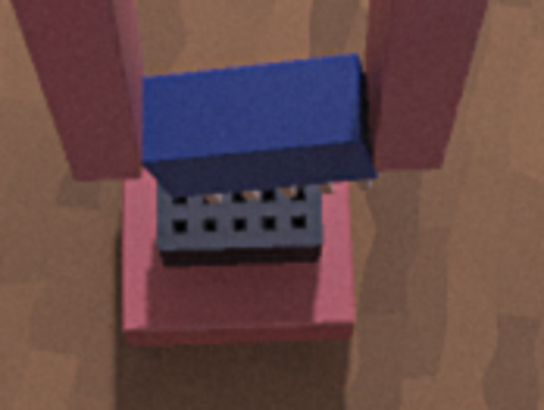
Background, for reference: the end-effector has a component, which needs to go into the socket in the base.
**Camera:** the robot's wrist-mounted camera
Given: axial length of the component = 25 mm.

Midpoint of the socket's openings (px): (239, 210)
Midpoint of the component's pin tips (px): (289, 173)
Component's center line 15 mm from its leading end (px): (266, 137)
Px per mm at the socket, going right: 5.8
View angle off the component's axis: 21°
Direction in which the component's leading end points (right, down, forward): [0.20, 0.31, 0.93]
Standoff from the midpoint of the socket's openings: 51.5 mm
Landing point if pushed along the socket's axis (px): (286, 268)
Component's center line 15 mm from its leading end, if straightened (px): (291, 135)
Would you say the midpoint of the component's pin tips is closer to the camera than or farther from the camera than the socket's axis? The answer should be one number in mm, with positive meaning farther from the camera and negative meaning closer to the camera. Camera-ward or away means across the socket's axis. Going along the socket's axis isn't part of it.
-10.5
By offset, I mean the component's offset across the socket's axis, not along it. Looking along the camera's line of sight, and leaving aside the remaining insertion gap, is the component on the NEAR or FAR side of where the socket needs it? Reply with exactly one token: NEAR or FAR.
NEAR
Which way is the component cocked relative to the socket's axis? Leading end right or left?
Right
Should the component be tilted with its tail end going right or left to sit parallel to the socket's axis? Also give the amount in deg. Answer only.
12° right
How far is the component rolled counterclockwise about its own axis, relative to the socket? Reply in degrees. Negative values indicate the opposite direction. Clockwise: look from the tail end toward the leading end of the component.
0
